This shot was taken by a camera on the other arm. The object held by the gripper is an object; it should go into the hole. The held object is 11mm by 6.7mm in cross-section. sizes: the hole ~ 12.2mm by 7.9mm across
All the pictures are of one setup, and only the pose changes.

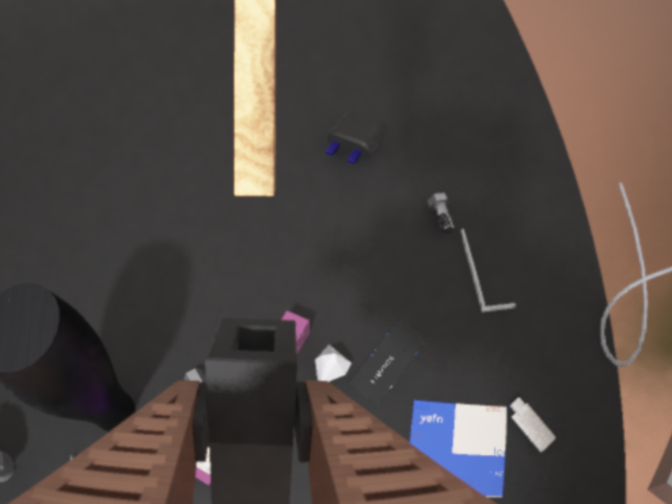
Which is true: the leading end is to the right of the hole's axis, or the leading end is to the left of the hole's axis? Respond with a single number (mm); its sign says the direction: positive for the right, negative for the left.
0

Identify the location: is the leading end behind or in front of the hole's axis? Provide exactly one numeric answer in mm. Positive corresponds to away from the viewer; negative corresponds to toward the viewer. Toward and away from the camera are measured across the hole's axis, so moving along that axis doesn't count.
0

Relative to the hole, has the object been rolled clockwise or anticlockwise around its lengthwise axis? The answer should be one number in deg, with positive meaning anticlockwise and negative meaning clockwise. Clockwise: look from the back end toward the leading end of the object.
0.0

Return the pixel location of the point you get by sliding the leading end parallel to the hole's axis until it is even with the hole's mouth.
(254, 337)

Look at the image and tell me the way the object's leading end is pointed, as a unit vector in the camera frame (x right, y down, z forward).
[-0.01, 0.99, 0.16]

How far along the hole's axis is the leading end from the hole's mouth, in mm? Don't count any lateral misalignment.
29 mm

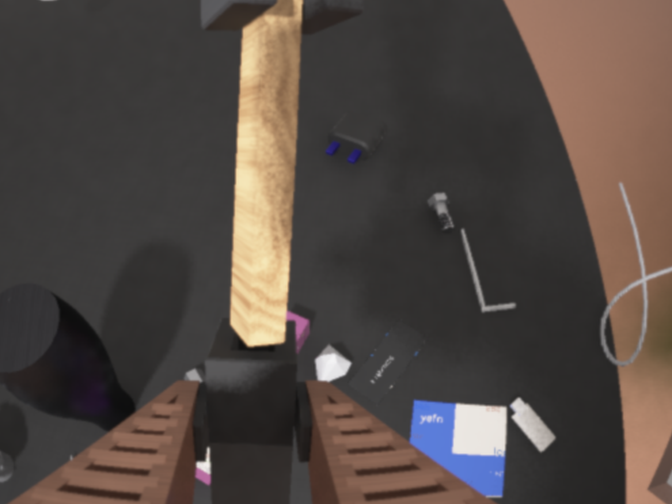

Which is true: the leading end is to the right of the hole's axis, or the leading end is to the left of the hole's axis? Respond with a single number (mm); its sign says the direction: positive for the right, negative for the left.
0

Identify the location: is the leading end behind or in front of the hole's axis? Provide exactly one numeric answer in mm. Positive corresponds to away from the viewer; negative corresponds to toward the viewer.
-5

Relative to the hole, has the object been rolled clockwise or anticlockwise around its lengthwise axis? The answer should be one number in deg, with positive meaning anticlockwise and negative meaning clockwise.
23.2

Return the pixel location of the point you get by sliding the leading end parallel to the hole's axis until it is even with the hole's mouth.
(255, 347)

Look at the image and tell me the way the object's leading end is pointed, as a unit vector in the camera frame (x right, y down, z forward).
[-0.05, 0.99, 0.14]

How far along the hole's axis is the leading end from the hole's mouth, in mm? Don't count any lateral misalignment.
3 mm

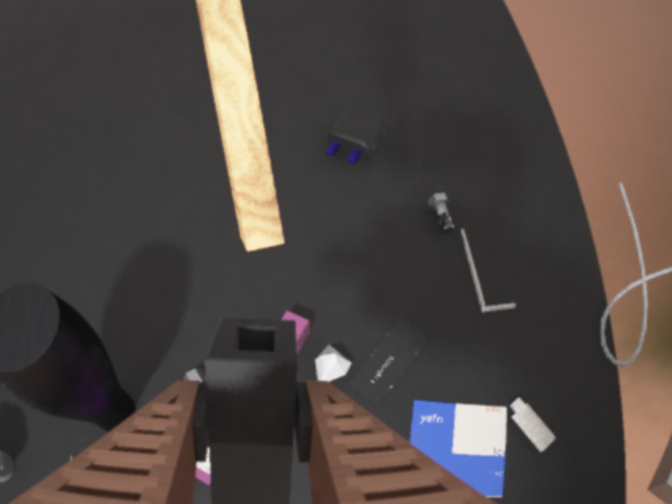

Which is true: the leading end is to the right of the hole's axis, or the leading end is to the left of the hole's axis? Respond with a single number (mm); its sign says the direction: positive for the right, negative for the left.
1

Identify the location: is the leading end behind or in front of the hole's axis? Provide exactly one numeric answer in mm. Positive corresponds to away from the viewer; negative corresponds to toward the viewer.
1

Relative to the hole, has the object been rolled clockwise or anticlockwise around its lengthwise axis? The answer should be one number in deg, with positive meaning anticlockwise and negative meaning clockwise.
11.4

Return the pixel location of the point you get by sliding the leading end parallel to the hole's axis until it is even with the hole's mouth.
(260, 335)

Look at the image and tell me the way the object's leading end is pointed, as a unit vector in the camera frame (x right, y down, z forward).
[0.18, 0.96, 0.20]

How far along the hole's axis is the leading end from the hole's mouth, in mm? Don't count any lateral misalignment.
20 mm

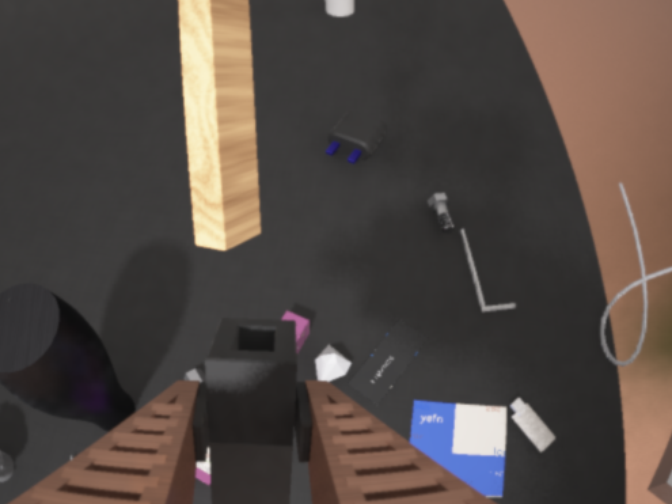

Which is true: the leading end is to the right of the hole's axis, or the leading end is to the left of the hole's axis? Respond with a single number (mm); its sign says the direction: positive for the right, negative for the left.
-5

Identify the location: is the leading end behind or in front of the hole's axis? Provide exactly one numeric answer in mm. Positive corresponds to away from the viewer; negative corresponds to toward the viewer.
-1

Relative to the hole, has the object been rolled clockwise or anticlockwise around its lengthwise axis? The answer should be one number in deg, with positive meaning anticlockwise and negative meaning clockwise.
-30.2

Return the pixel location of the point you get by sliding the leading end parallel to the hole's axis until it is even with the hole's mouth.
(229, 340)

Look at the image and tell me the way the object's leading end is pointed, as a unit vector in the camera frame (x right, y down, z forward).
[0.05, 0.96, 0.26]

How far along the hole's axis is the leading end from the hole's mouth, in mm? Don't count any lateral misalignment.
20 mm

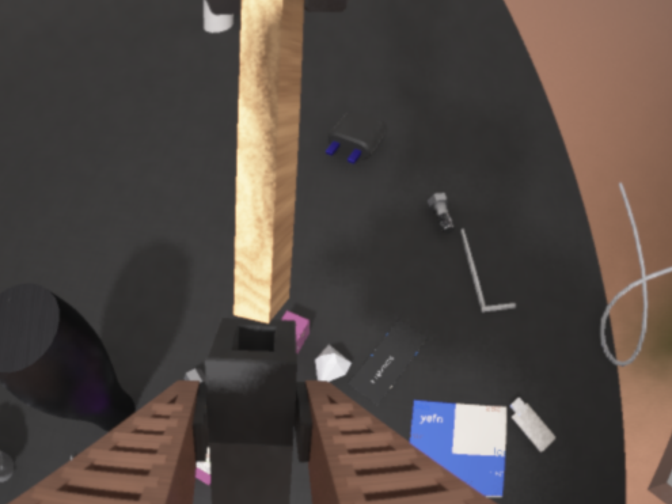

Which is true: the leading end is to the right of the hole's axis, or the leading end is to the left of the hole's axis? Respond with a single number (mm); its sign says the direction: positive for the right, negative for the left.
1

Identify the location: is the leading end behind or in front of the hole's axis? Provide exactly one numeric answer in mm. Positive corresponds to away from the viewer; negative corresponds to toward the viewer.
-2

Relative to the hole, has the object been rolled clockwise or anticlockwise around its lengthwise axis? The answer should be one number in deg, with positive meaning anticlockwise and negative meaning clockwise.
-18.9

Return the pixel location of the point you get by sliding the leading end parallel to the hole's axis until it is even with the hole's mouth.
(262, 341)

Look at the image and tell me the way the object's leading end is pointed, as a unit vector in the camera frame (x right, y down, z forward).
[-0.03, 0.96, 0.29]

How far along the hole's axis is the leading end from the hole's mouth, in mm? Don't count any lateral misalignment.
7 mm

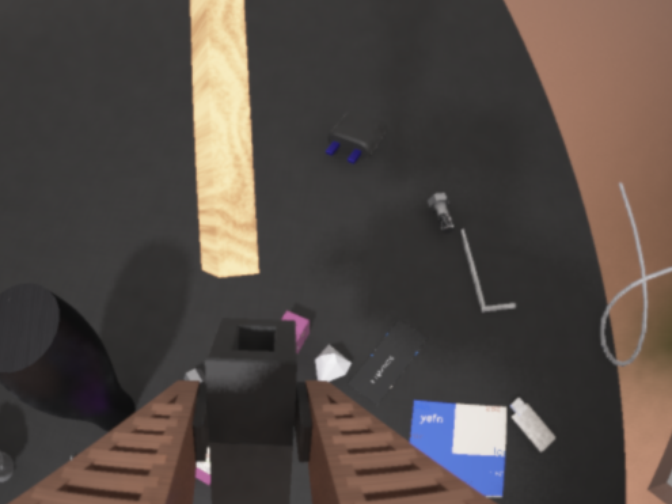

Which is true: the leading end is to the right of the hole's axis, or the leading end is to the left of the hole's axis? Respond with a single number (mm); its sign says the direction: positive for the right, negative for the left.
-5

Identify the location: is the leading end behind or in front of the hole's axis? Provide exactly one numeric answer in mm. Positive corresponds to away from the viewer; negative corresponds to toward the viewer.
-9

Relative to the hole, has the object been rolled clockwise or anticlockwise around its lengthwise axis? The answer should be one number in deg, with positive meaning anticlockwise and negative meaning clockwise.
24.3

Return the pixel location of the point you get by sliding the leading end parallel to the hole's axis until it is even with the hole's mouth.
(229, 356)

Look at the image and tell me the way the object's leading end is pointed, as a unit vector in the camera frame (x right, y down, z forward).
[0.05, 1.00, 0.02]

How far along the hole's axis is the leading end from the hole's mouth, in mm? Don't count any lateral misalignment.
16 mm

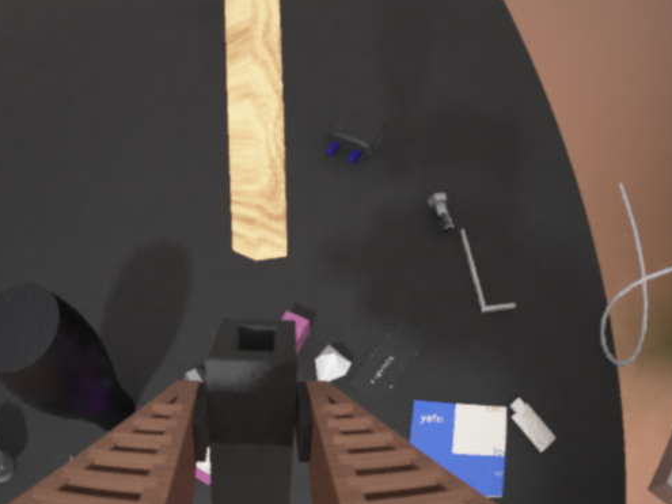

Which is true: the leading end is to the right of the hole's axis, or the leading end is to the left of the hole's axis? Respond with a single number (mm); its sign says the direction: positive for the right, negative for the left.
1

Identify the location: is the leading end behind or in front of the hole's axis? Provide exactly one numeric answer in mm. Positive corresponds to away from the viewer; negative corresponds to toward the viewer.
7

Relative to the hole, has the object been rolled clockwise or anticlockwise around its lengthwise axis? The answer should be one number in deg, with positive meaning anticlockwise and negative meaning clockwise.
29.8

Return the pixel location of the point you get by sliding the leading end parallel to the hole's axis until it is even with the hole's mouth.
(258, 324)

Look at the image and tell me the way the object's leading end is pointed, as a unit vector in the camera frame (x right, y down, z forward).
[0.03, 0.99, 0.14]

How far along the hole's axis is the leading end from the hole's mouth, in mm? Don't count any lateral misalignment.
16 mm
